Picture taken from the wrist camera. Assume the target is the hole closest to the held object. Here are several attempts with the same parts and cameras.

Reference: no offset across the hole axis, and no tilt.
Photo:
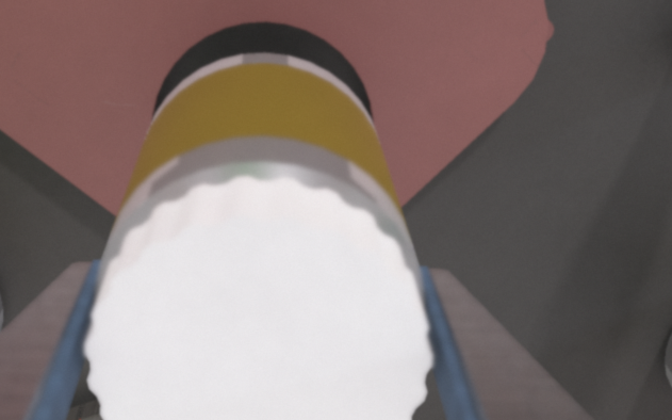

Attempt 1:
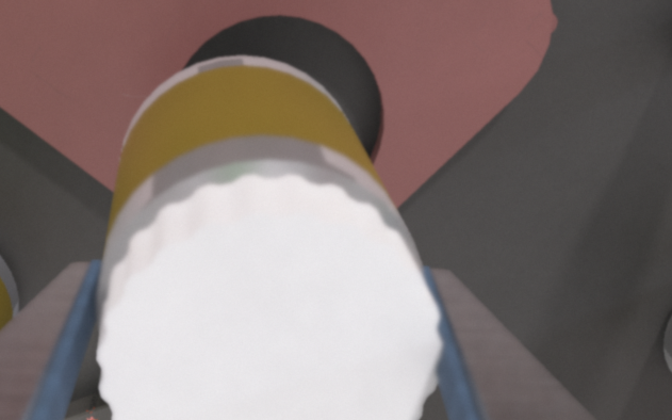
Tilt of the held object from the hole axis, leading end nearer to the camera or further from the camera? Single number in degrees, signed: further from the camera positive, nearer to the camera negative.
1
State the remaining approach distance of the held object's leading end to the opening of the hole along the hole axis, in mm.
27 mm

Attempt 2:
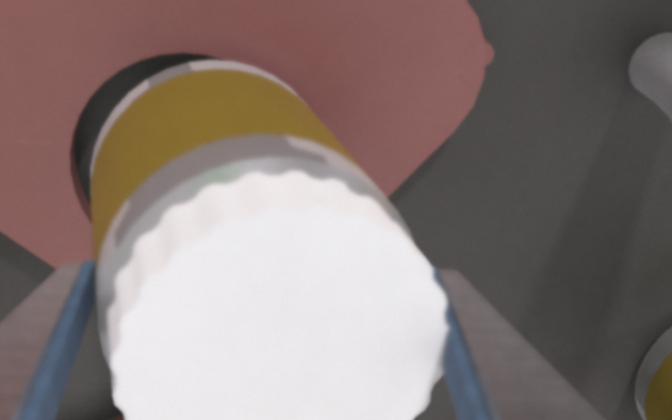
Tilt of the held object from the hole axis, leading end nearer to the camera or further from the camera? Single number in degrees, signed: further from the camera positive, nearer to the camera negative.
4
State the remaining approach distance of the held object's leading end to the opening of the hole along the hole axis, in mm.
6 mm

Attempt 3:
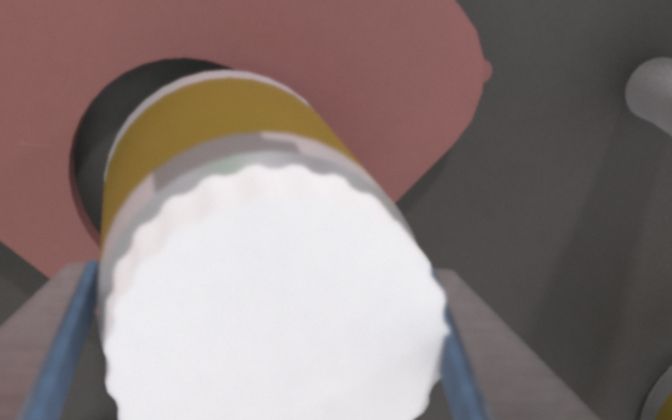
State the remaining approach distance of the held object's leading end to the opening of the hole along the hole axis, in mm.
4 mm
